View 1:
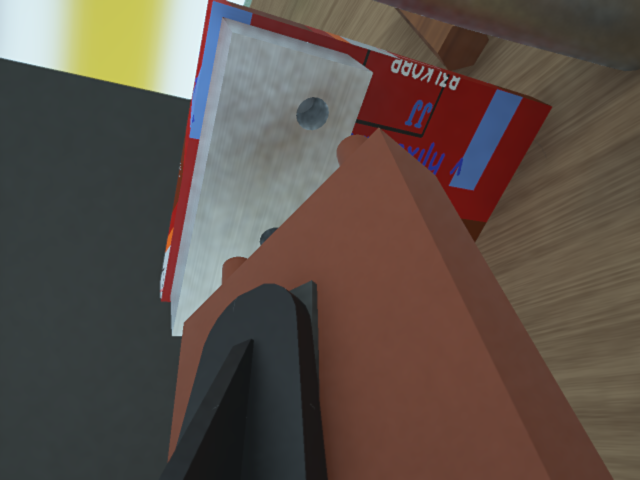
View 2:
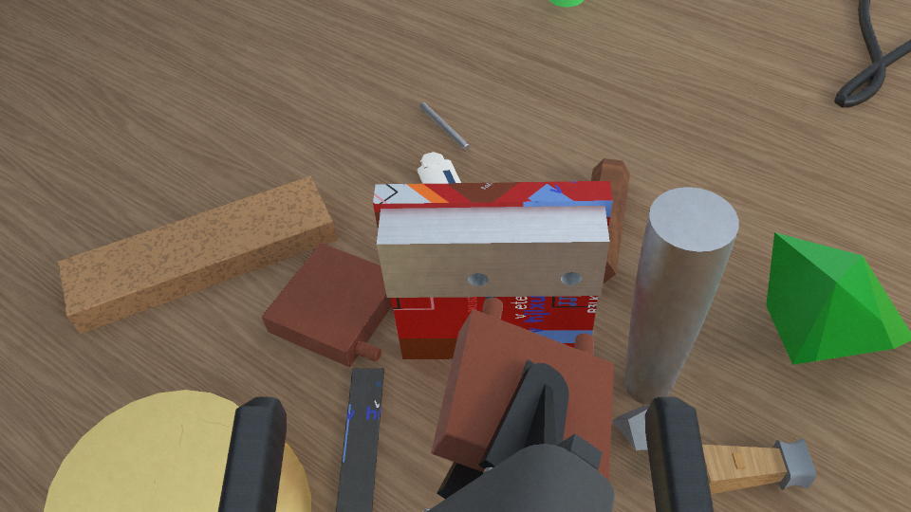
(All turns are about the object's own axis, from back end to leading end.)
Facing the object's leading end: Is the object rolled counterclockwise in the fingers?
No
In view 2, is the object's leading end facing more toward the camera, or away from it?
Away
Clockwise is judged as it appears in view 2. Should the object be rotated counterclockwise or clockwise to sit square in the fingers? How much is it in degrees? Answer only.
Clockwise, 11.1°
